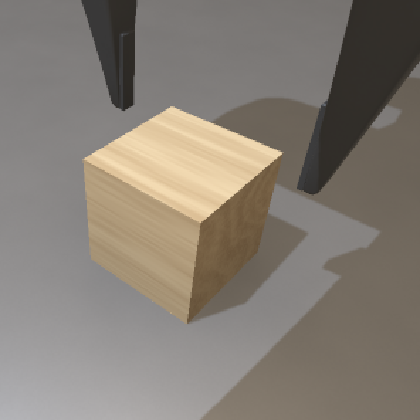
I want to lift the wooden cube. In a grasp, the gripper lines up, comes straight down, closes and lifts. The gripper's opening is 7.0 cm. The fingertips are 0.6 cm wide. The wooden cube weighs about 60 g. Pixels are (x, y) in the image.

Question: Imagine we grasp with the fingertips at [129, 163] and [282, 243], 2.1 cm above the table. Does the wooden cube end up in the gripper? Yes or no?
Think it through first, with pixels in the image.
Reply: Way in: clear.
The fingers overlap it by 2.6 cm from their tips.
Width at the pads: 4.6 cm
Once gripped, the pads press on it head-on.
Weight: about 60 g
Center of mass: [178, 210], 1.2 cm horizontally from the middle of where it's gripped
The pads can hold that.
Answer: Yes
